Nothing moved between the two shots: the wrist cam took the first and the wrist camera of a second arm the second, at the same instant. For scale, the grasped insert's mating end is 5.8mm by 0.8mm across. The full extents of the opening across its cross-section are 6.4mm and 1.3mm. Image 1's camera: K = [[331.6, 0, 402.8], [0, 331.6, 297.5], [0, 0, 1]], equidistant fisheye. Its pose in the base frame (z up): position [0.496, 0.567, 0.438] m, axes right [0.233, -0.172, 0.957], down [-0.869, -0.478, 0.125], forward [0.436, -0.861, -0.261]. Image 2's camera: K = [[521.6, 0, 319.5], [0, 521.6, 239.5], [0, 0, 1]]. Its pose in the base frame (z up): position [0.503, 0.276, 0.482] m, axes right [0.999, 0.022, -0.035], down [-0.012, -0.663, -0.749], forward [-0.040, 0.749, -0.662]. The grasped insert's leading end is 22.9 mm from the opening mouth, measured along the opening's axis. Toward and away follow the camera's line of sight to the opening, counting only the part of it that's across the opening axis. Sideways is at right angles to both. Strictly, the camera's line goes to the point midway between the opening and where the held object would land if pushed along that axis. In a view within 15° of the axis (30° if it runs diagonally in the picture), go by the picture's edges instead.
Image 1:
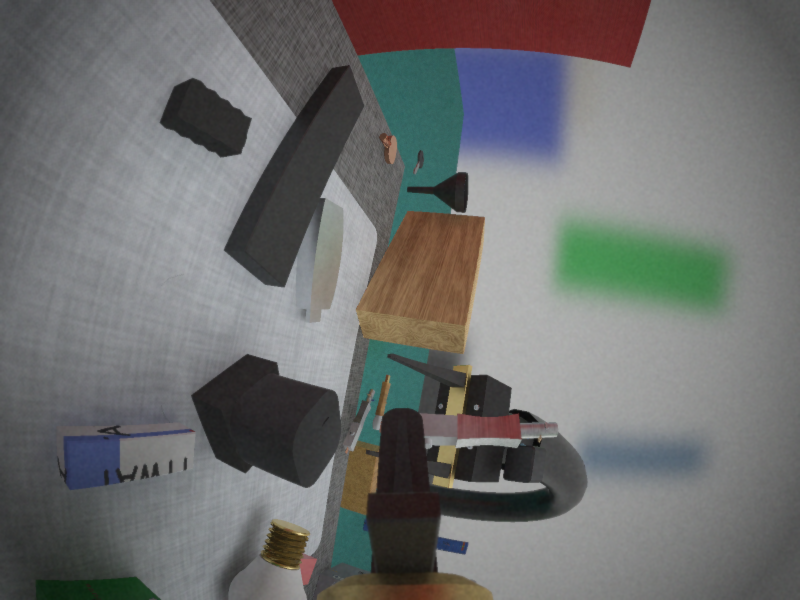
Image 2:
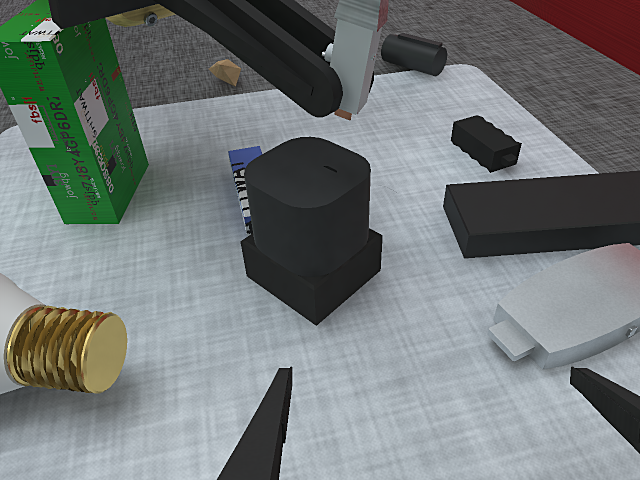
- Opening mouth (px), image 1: (325, 421)
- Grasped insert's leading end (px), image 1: (380, 426)
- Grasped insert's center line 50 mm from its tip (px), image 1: (497, 431)
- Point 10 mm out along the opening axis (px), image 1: (346, 427)
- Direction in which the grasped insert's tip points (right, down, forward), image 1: [-1.00, -0.04, 0.09]
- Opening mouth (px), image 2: (331, 168)
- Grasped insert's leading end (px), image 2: (342, 117)
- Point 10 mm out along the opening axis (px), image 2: (330, 144)
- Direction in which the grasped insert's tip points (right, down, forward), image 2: [-0.12, 0.66, 0.74]
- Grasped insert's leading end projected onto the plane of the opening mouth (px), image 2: (343, 176)
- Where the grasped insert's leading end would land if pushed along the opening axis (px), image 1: (332, 413)
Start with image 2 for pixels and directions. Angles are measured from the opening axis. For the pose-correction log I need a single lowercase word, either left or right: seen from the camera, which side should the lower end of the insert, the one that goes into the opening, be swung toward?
right
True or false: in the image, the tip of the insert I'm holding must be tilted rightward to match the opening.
True
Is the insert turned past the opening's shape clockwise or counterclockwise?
counterclockwise
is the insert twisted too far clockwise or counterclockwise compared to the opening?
counterclockwise
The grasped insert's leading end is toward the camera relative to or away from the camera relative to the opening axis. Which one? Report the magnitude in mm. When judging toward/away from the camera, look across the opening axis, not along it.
Toward, 5 mm
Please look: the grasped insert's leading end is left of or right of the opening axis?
Right
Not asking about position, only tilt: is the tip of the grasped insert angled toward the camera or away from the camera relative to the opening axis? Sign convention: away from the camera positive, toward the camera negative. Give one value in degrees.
6.8
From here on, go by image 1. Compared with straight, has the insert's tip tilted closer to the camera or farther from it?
Closer to the camera.
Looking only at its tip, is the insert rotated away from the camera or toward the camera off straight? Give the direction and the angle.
Toward the camera, 7.1°
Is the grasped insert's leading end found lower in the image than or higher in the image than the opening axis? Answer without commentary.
Higher
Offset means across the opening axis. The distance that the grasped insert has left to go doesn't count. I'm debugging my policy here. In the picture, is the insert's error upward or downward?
Upward
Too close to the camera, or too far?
Too far.
